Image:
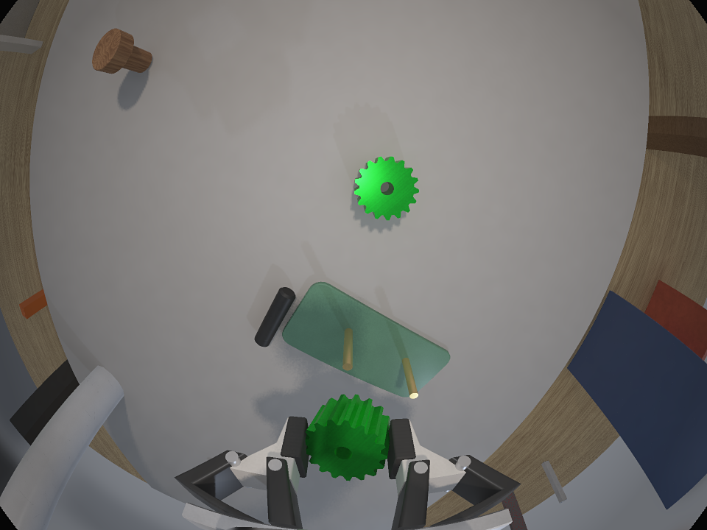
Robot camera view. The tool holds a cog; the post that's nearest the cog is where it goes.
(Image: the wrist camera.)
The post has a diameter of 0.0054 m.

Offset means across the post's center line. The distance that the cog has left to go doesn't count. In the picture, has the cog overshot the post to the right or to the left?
It has overshot to the right.
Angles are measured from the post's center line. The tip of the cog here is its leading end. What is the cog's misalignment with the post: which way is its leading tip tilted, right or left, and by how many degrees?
Right, 12 degrees
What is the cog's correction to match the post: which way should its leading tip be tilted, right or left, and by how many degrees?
Left, 12 degrees
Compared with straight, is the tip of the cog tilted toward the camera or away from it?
The tip is tilted 18° away from the camera.
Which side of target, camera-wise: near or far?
Near.
